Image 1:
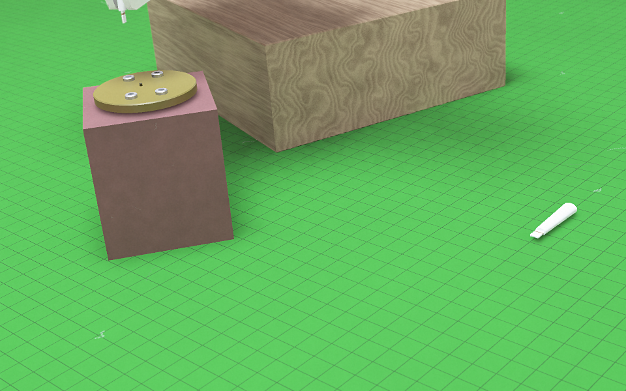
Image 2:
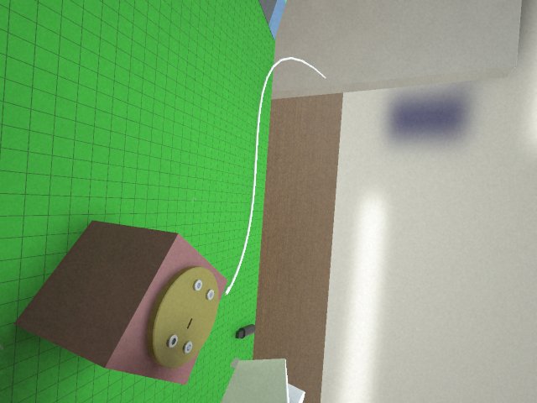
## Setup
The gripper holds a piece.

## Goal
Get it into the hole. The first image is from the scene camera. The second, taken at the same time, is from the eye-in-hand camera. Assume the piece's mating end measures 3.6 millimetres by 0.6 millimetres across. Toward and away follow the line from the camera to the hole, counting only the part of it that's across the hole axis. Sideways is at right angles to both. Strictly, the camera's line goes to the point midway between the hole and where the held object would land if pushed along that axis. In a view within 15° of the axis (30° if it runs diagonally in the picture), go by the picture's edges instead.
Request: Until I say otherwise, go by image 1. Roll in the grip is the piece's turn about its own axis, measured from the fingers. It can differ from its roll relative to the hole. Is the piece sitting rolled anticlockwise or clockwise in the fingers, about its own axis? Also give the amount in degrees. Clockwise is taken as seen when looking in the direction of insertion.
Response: 15° anticlockwise
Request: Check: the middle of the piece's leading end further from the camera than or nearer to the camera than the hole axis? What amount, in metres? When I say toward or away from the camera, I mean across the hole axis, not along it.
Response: 0.0076 m further
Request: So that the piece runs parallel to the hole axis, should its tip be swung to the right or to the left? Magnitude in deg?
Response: 1° right
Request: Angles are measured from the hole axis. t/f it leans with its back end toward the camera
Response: false
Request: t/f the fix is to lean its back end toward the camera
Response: true
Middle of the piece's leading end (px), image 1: (124, 22)
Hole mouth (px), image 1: (140, 84)
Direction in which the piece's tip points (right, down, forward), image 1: [0.09, 0.95, 0.30]
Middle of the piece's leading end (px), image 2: (232, 361)
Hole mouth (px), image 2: (189, 323)
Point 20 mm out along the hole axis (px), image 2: (230, 336)
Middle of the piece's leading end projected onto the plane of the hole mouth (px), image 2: (184, 344)
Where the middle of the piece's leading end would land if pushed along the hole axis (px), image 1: (134, 79)
